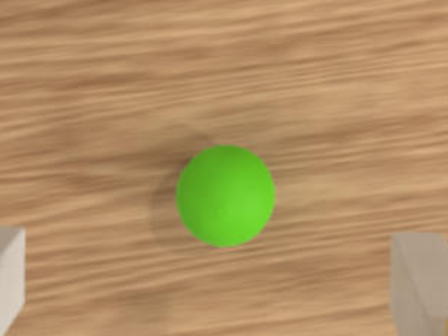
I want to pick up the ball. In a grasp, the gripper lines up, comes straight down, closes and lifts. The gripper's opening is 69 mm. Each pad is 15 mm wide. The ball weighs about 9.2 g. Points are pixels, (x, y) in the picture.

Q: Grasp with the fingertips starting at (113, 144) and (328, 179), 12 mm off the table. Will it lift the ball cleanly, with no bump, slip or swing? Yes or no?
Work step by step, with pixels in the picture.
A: Way in: clear.
The fingers overlap it by 18 mm from their tips.
Width at the pads: 29 mm
Once gripped, the pads press on it about 10° from head-on.
Weight: about 9.2 g
Center of mass: (225, 194), 9 mm horizontally from the middle of where it's gripped
The pads can hold that.
Answer: Yes
